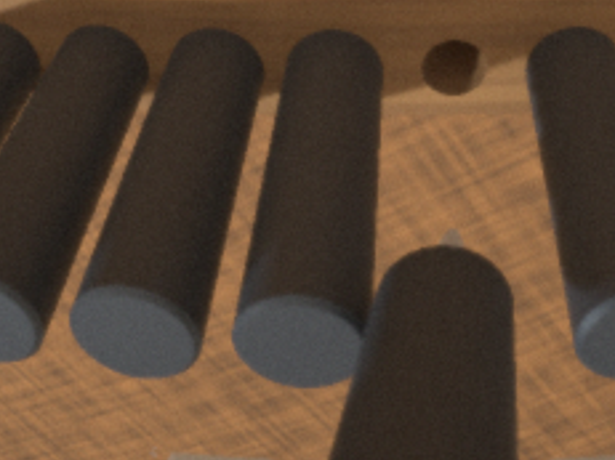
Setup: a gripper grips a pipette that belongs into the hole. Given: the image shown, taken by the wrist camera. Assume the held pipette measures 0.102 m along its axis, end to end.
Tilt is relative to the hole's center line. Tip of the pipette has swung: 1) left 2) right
2
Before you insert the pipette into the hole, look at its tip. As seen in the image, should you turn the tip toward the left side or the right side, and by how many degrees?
The left side, 3 degrees
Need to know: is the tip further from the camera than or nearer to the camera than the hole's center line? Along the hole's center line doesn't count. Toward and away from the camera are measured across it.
Further
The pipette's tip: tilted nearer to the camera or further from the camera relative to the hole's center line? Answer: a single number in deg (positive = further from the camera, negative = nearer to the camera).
20
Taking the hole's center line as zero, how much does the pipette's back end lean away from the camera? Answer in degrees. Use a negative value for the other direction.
-20
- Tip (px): (452, 234)
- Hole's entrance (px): (454, 68)
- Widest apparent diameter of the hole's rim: 66 px
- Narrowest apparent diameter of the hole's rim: 55 px
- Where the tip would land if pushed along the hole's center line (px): (445, 95)
